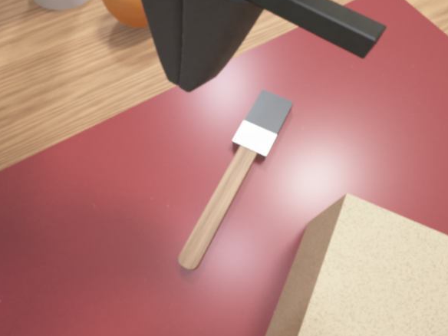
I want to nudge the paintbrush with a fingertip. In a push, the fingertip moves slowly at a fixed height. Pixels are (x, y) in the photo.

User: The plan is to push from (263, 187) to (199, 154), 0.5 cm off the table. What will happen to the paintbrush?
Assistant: It slides, and turns clockwise by about 35° (seen from above).
